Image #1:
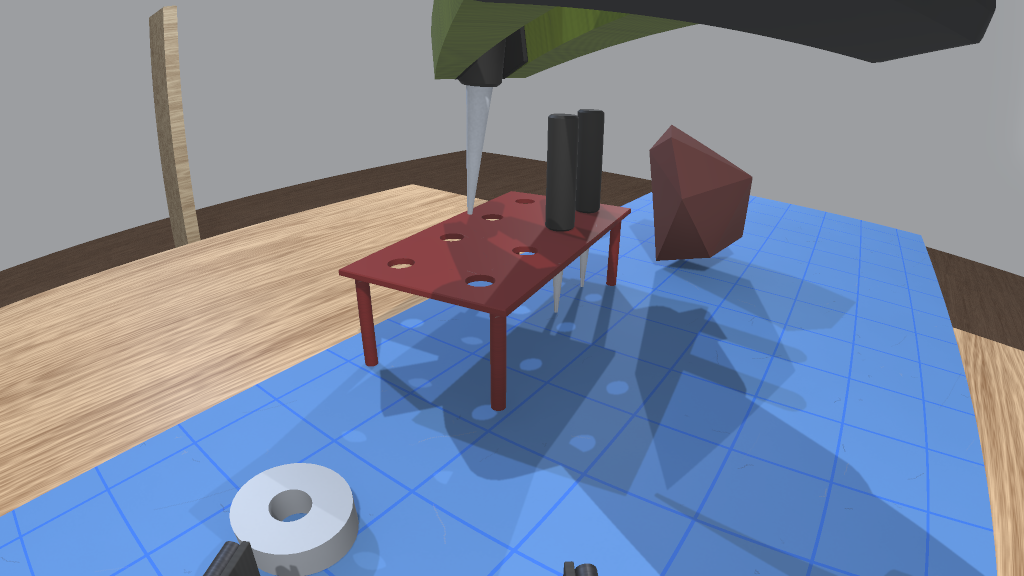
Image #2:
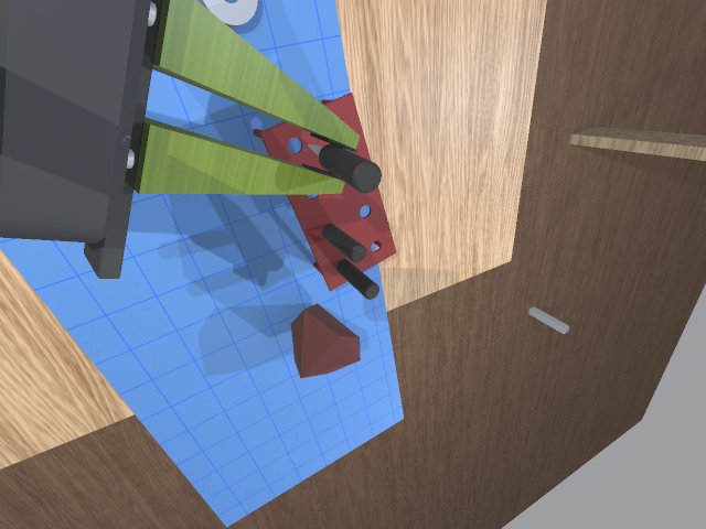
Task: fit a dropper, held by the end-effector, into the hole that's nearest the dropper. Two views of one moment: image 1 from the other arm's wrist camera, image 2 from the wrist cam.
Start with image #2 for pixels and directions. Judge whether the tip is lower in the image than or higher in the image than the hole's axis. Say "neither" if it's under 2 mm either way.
Higher

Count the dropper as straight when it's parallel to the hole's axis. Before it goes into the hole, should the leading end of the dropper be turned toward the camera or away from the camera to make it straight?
toward

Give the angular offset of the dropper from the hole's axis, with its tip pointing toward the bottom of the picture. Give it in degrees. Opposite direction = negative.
-3.2

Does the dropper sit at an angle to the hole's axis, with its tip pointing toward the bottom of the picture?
No
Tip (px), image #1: [469, 213]
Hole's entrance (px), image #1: [480, 280]
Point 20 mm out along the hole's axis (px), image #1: [479, 219]
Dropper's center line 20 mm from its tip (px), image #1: [474, 148]
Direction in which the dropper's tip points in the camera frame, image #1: [-0.09, 0.89, 0.45]
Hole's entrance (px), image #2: [295, 145]
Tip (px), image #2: [309, 145]
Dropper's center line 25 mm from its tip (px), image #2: [321, 152]
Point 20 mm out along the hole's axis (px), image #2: [306, 149]
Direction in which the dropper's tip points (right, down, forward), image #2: [-0.37, -0.45, 0.81]
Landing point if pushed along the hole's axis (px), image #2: [296, 140]
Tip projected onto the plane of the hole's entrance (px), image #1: [471, 281]
